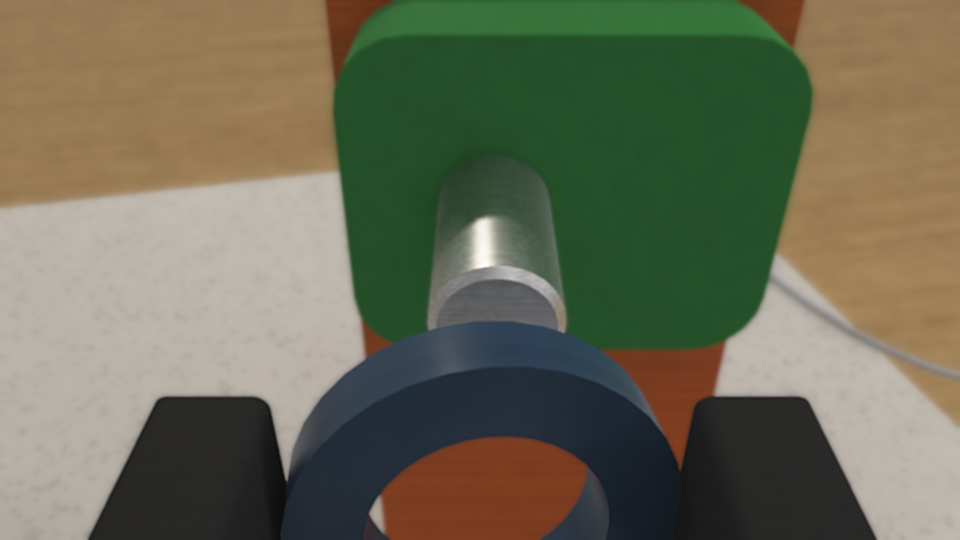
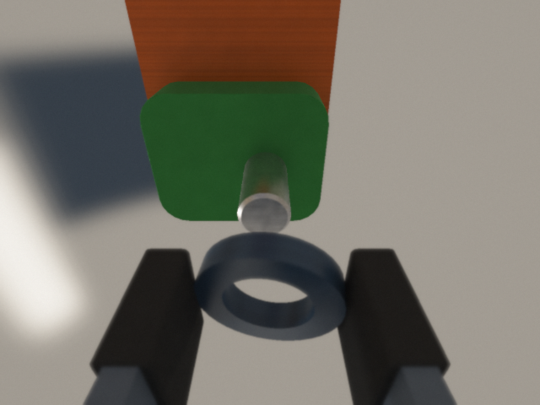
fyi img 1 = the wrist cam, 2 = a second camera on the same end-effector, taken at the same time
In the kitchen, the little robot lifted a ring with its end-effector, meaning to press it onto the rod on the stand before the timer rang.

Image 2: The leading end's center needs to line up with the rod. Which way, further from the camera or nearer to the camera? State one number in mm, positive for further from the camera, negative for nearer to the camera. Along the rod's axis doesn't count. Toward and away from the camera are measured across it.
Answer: -0.9
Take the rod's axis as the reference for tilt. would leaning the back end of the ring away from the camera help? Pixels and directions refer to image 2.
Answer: no
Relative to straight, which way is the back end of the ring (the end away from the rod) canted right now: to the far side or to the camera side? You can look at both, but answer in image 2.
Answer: Far side
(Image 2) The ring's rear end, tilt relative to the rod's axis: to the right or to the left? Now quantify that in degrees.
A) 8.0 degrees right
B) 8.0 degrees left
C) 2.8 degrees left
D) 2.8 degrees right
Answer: B
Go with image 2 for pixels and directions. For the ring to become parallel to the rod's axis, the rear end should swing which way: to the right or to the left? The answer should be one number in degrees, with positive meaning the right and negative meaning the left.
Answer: 8.0
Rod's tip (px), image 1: (497, 328)
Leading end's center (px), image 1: (477, 479)
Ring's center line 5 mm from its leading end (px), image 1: (485, 518)
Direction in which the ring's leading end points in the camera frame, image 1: [-0.14, -0.45, 0.88]
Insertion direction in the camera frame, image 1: [0.00, -0.57, 0.82]
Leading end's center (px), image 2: (271, 279)
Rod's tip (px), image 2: (264, 217)
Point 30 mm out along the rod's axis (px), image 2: (262, 299)
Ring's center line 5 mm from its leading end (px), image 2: (268, 297)
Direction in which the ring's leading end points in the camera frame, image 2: [0.14, -0.66, 0.74]
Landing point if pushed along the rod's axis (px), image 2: (271, 220)
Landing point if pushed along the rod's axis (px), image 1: (478, 322)
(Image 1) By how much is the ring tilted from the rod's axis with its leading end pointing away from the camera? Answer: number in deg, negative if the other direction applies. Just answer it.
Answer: 7.2
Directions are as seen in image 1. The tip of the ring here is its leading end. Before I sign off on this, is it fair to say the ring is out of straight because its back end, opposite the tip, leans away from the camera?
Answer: No
